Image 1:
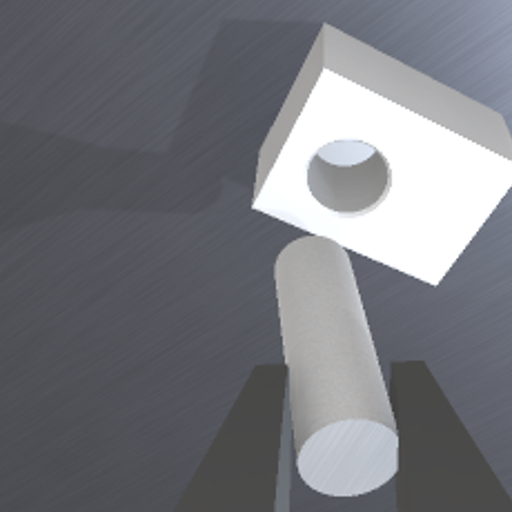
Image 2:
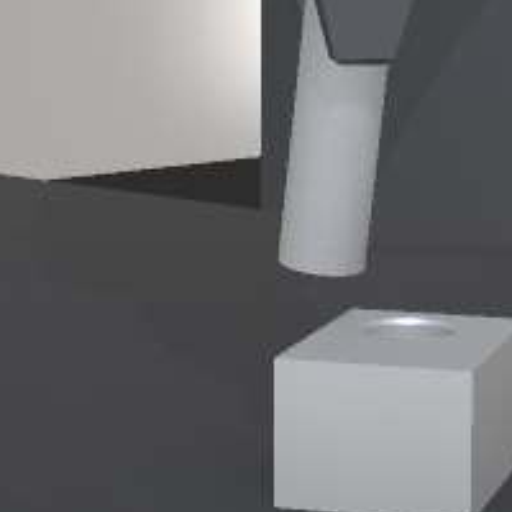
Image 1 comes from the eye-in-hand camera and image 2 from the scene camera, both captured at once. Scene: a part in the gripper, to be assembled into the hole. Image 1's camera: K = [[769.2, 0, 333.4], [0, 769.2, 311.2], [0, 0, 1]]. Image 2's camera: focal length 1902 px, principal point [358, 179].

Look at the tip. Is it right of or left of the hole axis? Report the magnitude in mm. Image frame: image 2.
left, 18.1 mm

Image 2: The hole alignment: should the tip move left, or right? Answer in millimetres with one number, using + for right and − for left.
18.1

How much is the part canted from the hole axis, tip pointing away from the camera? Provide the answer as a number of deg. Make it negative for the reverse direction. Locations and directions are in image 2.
5

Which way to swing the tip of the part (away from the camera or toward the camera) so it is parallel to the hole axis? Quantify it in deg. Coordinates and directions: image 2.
toward, 5 degrees

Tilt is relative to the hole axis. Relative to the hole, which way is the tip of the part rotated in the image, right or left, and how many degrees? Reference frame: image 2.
Left, 6 degrees

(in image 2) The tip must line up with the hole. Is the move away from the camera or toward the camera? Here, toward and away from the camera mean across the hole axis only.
toward

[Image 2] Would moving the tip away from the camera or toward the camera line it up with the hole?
toward
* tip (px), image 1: [312, 269]
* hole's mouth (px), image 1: [347, 179]
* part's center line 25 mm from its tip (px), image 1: [324, 330]
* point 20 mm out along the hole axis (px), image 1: [349, 225]
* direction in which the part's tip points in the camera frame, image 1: [-0.12, -0.56, 0.82]
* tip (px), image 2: [321, 263]
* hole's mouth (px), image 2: [408, 328]
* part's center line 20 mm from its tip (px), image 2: [331, 169]
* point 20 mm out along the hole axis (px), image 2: [409, 232]
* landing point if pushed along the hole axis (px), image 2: [321, 323]
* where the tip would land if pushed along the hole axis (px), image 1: [313, 239]
